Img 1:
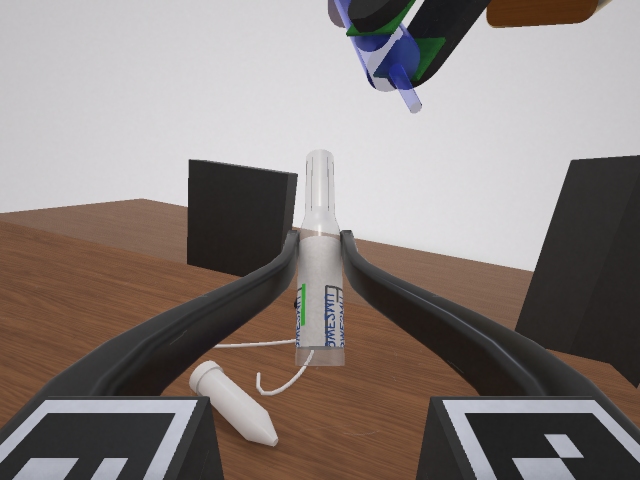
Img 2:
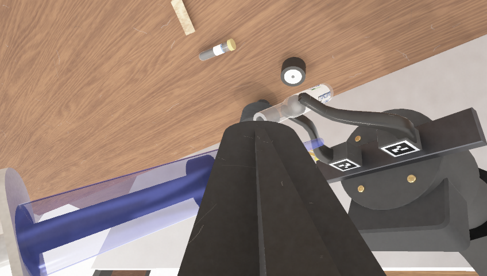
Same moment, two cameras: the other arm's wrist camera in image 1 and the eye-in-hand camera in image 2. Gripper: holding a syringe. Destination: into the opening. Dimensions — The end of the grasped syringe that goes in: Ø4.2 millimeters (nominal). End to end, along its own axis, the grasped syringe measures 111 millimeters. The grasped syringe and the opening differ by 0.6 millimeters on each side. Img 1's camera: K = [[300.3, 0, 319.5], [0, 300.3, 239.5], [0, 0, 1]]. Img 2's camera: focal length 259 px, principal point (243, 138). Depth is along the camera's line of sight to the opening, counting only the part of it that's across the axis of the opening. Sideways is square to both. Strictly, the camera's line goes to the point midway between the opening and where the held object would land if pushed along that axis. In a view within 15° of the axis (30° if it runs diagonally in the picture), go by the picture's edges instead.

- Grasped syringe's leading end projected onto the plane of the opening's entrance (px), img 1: (416, 109)
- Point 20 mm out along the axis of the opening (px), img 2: (230, 134)
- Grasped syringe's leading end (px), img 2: (320, 141)
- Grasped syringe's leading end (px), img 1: (415, 107)
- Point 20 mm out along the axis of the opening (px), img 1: (320, 113)
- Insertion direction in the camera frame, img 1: [0.00, 0.91, -0.41]
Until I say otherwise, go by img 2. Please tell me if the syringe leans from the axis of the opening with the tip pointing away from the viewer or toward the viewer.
Toward
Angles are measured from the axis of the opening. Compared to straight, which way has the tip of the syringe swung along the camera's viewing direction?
Toward the camera
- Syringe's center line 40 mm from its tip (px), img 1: (379, 40)
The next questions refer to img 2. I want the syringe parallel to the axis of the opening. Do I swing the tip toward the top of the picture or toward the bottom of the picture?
Up
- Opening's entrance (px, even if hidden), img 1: (320, 158)
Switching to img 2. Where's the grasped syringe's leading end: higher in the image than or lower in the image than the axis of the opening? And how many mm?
Lower, 21 mm
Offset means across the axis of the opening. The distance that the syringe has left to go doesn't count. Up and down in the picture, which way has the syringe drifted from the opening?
Down
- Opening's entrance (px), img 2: (260, 121)
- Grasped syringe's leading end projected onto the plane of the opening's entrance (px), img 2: (321, 141)
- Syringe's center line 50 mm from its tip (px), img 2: (210, 179)
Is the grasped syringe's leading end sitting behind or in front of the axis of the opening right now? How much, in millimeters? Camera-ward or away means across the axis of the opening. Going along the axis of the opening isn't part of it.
In front, 26 mm
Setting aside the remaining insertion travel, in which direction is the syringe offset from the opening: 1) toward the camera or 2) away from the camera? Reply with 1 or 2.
1
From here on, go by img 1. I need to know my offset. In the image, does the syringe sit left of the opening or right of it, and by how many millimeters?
Right of it, 29 mm
